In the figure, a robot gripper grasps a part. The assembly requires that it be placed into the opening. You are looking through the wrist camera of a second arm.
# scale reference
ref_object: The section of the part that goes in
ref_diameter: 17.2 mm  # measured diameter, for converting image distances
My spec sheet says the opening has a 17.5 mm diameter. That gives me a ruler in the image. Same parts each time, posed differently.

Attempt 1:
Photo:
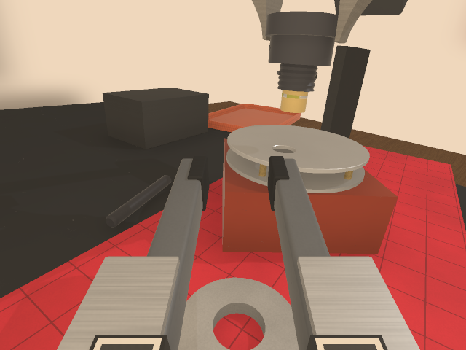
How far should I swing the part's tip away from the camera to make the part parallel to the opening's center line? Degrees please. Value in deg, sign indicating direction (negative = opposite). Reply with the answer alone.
0.9

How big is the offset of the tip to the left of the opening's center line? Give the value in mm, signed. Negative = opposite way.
-2.3
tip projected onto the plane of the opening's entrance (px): (287, 149)

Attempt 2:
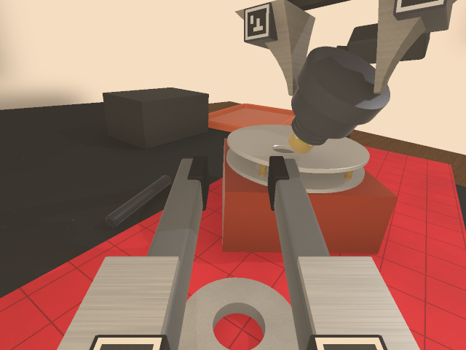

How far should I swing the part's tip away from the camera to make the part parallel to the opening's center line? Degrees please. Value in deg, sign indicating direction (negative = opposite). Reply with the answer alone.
-29.3

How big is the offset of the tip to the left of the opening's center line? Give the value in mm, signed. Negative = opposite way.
-10.3
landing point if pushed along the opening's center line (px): (297, 156)

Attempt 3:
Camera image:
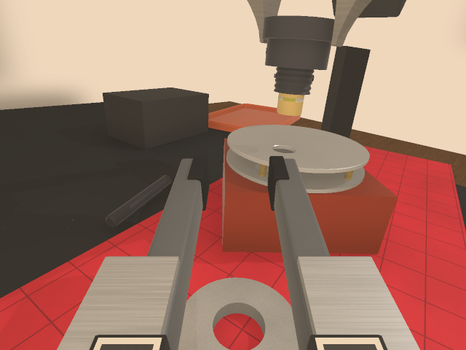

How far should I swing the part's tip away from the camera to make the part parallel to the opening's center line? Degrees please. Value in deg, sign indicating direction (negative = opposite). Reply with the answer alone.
0.0

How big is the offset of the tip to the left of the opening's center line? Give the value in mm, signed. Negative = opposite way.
0.0
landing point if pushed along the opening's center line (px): (283, 149)

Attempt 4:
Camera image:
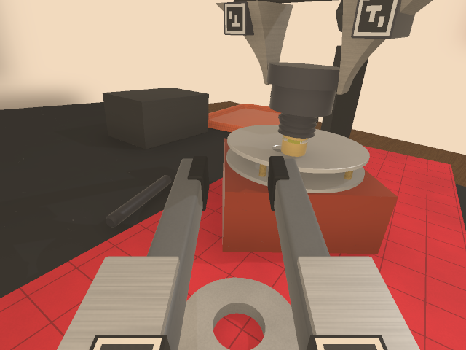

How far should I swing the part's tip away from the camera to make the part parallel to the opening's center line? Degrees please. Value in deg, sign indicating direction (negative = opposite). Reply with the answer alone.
-1.6

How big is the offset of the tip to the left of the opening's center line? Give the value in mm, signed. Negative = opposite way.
-6.6
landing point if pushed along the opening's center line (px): (292, 154)

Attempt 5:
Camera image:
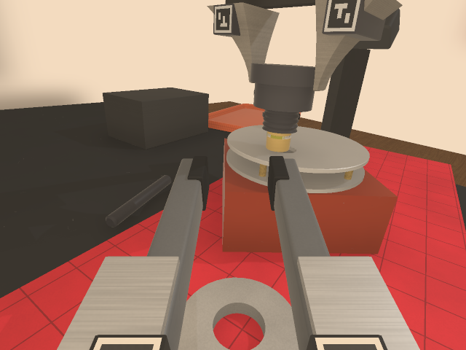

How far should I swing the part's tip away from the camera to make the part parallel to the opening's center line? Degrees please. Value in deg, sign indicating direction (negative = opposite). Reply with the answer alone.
0.8

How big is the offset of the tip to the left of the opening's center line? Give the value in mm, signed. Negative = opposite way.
4.8
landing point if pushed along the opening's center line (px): (277, 149)

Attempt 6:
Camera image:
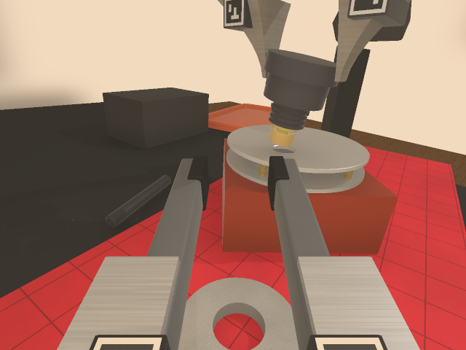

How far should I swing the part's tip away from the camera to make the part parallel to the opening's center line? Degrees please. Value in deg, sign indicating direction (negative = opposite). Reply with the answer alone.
-4.8

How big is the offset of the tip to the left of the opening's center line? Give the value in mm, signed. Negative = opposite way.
3.0
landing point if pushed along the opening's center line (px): (279, 150)

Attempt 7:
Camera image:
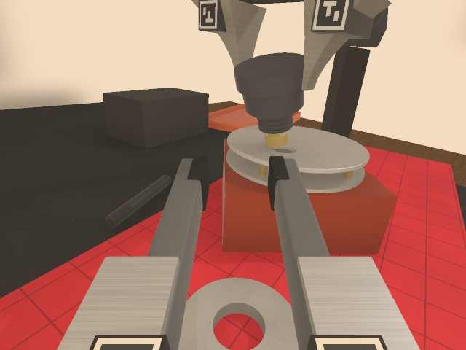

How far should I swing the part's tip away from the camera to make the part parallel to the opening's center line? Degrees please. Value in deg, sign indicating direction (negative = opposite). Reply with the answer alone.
-16.7

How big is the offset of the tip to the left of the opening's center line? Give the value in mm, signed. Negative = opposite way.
5.9
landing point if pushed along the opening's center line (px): (276, 146)

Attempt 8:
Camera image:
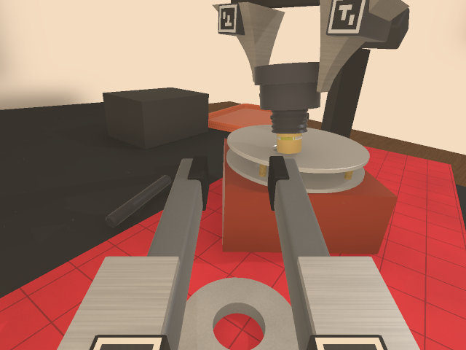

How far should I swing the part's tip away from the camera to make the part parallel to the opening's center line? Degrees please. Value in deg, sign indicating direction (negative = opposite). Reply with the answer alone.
5.2

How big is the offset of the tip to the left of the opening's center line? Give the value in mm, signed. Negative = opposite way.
-3.9
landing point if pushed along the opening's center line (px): (288, 152)
